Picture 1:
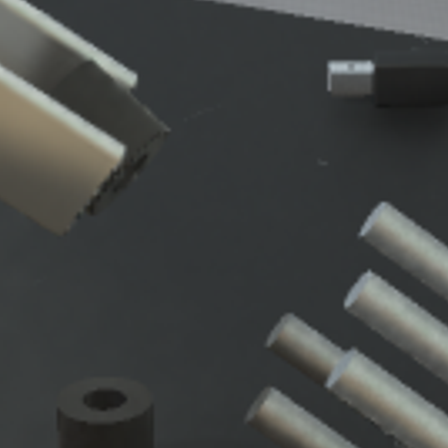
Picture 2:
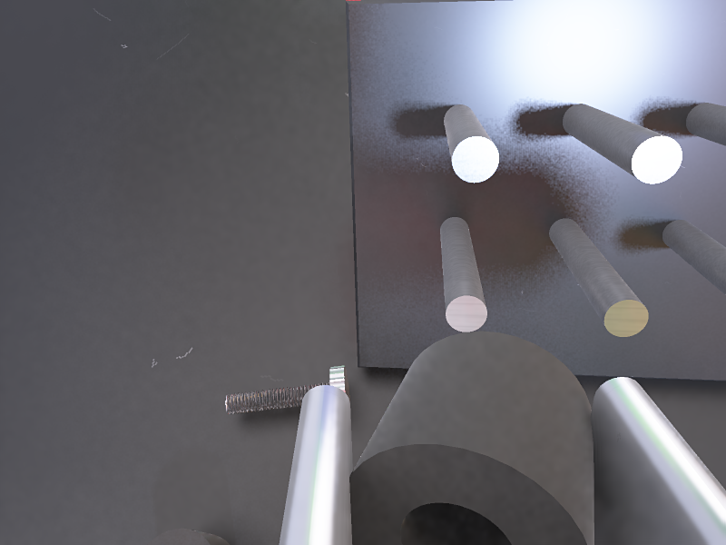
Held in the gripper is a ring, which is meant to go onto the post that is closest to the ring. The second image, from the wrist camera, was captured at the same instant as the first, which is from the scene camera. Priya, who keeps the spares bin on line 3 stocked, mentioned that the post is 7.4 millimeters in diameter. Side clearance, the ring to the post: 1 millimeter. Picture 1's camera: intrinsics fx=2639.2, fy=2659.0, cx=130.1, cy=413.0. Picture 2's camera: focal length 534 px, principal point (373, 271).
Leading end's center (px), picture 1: (130, 173)
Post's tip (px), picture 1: (277, 329)
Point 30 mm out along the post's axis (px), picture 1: (141, 231)
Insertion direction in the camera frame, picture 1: [0.81, 0.57, 0.16]
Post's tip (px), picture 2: (466, 314)
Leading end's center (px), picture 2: (492, 413)
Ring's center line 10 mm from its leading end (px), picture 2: (475, 477)
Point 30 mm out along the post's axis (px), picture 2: (481, 423)
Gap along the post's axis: 38 mm
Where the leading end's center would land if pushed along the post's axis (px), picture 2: (468, 274)
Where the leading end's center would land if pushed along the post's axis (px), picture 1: (303, 299)
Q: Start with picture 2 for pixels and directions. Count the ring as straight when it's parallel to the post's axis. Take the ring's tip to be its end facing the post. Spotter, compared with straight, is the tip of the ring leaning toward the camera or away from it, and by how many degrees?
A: Away from the camera, 3.2°
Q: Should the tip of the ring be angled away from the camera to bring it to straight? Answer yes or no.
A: no
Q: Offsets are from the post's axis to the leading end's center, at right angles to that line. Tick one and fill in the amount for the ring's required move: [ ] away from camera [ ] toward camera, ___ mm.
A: Away from camera, 8 mm
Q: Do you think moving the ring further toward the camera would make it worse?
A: Yes
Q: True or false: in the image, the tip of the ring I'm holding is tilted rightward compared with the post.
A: True
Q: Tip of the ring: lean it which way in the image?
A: Left
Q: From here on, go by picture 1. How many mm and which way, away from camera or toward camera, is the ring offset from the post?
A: 3 mm toward the camera.
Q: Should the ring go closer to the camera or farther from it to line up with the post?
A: Farther
